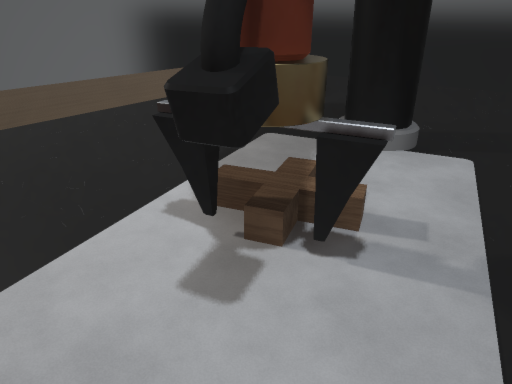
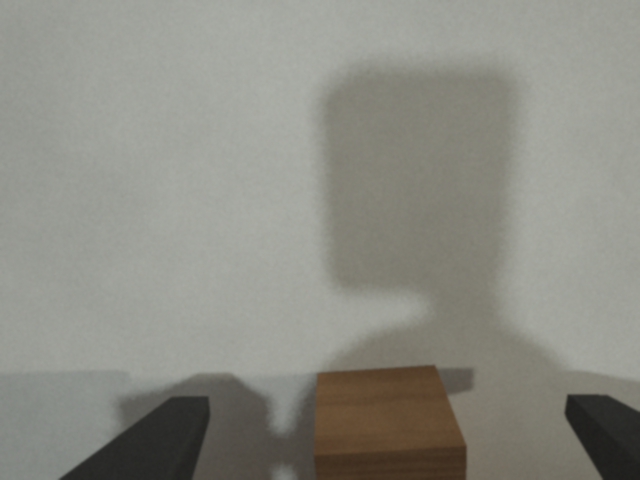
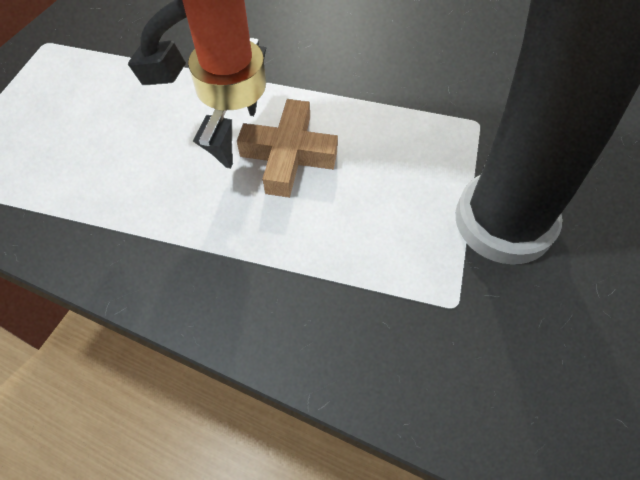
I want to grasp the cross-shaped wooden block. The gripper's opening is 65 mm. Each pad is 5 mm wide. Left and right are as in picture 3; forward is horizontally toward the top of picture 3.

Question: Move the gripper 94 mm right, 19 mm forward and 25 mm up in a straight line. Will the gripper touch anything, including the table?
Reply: Yes.
